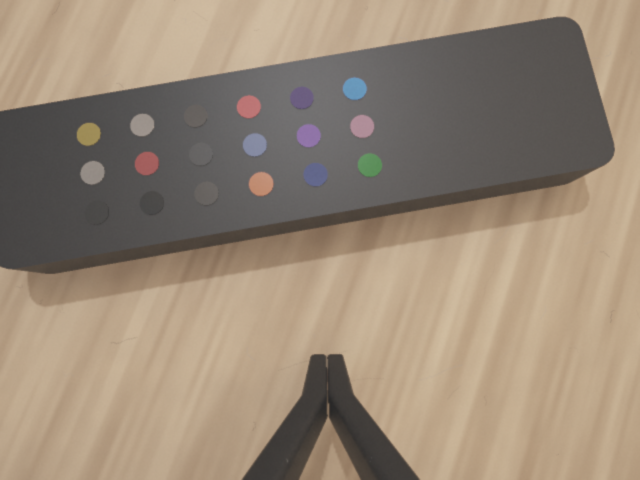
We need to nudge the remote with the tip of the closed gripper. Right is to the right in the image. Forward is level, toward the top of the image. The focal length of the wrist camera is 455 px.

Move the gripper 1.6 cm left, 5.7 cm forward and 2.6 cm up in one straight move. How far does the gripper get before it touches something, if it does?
All the way

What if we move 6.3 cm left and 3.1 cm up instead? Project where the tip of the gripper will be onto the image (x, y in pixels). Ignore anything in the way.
(60, 384)
